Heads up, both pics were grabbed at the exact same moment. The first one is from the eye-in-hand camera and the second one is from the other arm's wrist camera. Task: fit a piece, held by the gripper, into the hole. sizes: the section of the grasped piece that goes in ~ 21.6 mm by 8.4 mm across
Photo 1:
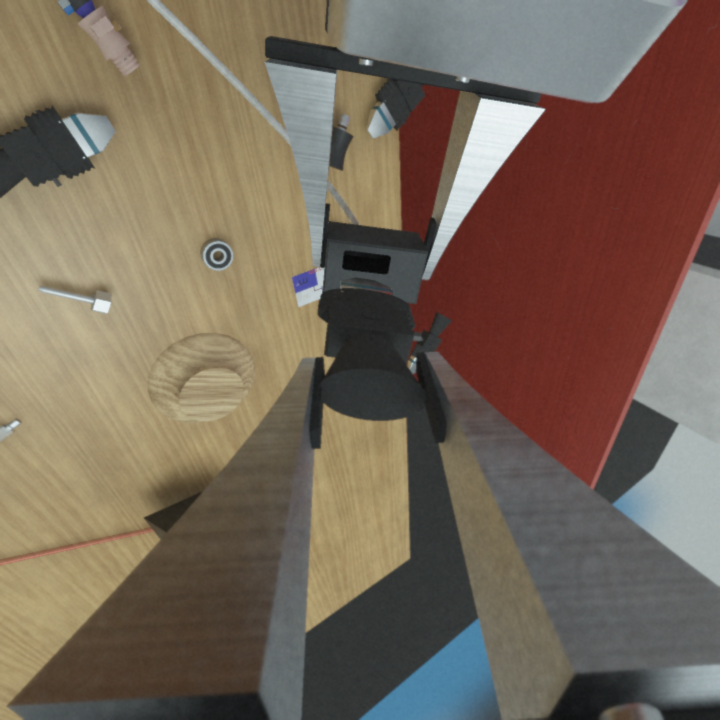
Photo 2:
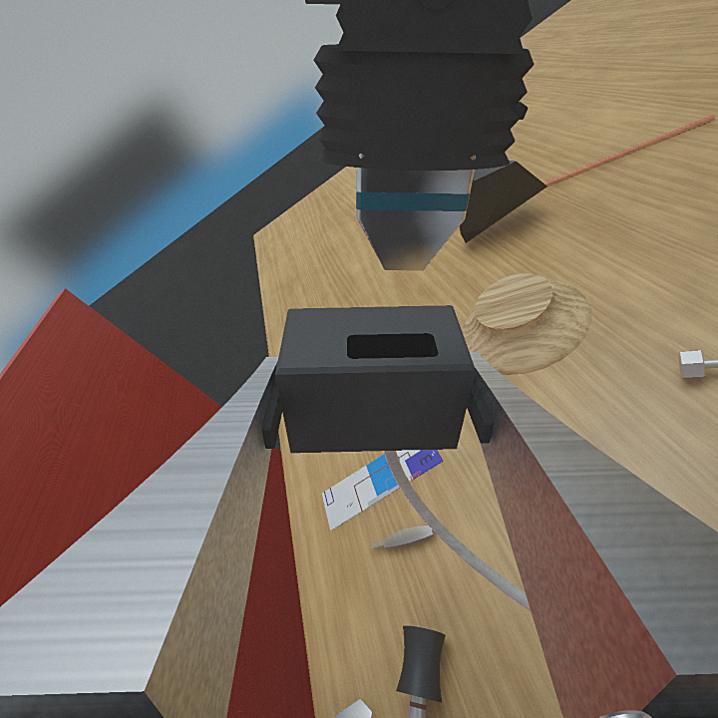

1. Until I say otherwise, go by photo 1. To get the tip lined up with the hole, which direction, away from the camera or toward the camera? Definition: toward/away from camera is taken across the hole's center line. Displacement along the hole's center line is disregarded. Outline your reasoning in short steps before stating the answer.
Photo 1: tip at (364, 282), hole at (366, 262)
Photo 2: tip at (403, 266), hole at (391, 345)
Let g be the gap along the axis, d the offset away from photo 1's camera, and s the offset to the right in photo 1
s ≈ -2.2 mm
In photo 1 it looks 8.3 mm out along the axis: 0.34 g + 0.94 d + 0.01 s = 8.3
In photo 2 it looks 18.0 mm out along the axis: 0.78 g + 0.58 d - 0.24 s = 18.0
Solving: g = 21.6 mm, d = 1.0 mm
Answer: toward
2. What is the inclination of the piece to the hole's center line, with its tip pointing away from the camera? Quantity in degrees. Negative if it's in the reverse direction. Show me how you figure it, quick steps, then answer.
If it were straight, the piece would be seen about 23° from end-on
It's seen about 21° from end-on
Its tail end leans 23 - 21 = 2° toward the camera, so its tip points away from the camera
Answer: 2
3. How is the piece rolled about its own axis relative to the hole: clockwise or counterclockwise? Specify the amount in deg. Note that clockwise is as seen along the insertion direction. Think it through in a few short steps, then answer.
Across its tip, its midline runs from (354, 280) to (374, 283)
Matched to the hole, that would run from (354, 281) to (374, 283)
So it's rolled about 1° clockwise
Answer: 1 degree clockwise
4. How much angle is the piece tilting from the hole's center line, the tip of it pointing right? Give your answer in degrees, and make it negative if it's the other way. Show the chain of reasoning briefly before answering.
Tip at (364, 282)
50 mm back along its center line: (368, 335)
If it were straight, that would be at (370, 339)
The difference has a component of 2.1 px left
At about 2.96 px/mm, that's 2.1 / 2.96 = 0.7 mm
Its tail end leans asin(0.7 / 50) = 1° that way, so its tip points right
Answer: 1
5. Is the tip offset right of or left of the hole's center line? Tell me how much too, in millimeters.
2.2 mm left
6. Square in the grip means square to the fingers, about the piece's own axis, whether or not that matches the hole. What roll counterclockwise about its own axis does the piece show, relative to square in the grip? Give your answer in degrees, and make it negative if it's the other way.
-11
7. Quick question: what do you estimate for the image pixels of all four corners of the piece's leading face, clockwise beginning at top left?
(354, 277), (374, 280), (373, 287), (353, 284)
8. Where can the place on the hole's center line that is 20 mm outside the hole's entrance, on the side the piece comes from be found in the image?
(368, 278)
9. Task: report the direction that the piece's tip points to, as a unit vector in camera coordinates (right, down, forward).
[-0.02, -0.52, 0.85]
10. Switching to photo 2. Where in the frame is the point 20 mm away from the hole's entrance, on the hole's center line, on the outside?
(395, 276)
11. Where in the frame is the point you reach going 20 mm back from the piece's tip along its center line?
(412, 174)
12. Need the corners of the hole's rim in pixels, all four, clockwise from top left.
(346, 334), (432, 333), (439, 356), (346, 359)
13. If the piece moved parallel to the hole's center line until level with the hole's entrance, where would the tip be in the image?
(398, 342)
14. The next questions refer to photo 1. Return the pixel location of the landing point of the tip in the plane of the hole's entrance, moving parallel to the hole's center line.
(362, 264)
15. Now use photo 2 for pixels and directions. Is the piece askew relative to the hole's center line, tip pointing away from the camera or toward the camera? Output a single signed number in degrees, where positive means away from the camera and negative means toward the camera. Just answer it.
2
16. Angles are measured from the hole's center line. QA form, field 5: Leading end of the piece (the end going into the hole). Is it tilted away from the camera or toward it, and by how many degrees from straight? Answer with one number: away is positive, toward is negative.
2°
